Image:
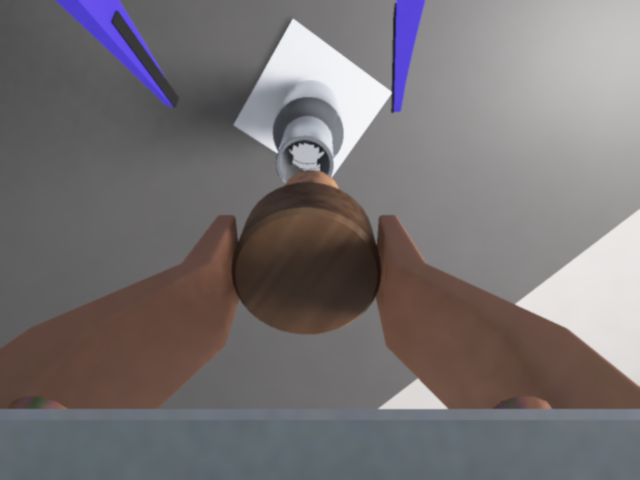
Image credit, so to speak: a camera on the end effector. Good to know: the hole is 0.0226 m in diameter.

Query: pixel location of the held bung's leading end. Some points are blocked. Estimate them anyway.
(310, 197)
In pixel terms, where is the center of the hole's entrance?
(304, 165)
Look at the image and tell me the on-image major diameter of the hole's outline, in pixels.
50
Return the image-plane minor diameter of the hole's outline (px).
48
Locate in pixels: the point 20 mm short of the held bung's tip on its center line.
(309, 226)
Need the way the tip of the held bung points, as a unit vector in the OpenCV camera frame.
[0.00, -0.46, 0.89]
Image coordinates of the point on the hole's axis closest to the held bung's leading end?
(297, 226)
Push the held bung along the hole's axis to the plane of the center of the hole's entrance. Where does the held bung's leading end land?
(313, 144)
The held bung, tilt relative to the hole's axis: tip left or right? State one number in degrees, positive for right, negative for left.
0
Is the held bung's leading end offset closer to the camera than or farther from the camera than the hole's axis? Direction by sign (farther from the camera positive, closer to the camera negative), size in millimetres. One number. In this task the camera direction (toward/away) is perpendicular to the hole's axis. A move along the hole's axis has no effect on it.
-9.8
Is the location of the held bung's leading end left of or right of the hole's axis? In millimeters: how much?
3.2 mm right
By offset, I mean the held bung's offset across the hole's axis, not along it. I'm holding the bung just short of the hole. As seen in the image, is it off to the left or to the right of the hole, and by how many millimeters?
To the right, 3.2 mm
